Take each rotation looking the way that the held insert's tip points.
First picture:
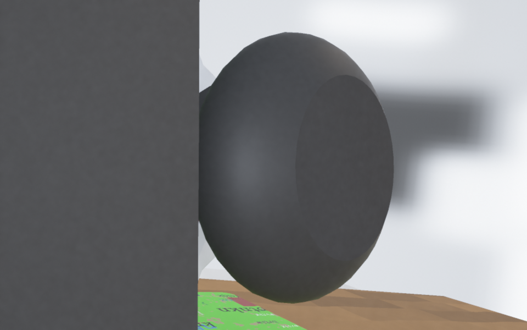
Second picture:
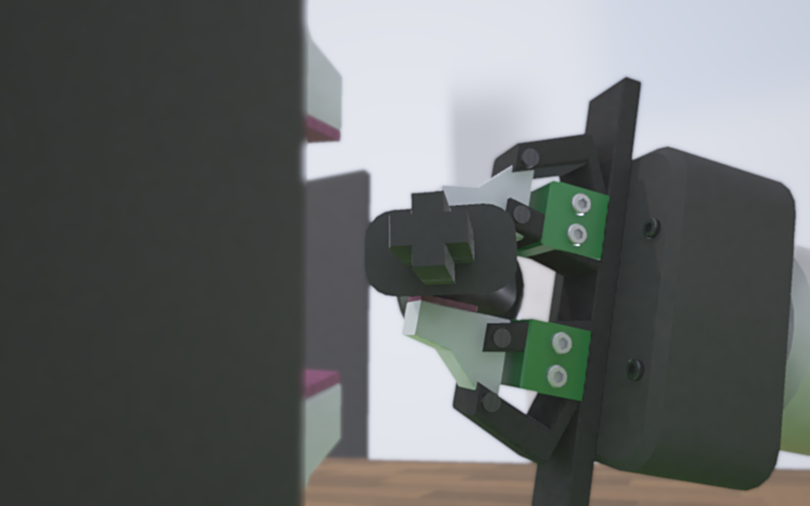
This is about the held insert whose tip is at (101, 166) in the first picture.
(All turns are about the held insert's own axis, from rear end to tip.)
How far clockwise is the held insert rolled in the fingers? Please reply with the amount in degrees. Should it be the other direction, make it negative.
+12

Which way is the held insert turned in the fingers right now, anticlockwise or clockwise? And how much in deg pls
12 deg clockwise
